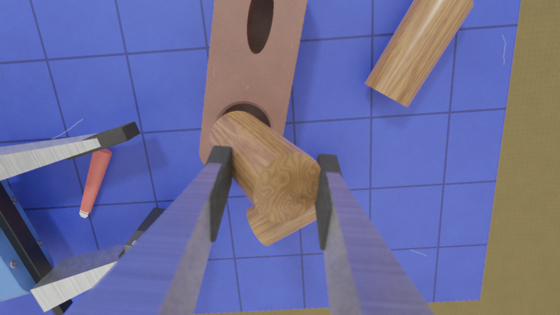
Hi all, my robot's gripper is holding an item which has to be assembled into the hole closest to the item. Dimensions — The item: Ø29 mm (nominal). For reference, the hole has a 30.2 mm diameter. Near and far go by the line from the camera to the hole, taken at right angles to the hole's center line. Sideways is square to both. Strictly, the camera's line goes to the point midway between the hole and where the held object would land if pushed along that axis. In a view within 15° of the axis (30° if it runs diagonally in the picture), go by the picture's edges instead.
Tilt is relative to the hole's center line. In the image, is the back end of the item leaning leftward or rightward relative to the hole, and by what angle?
Rightward, 25°
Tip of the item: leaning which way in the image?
Left
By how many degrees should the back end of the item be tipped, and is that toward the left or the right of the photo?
25°, toward the left.
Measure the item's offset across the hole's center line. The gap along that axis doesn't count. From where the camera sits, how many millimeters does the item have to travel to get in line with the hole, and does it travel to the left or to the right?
2 mm, to the right
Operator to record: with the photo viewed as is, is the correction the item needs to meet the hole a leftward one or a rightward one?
Rightward
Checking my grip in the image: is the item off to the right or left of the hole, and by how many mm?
Left, 2 mm
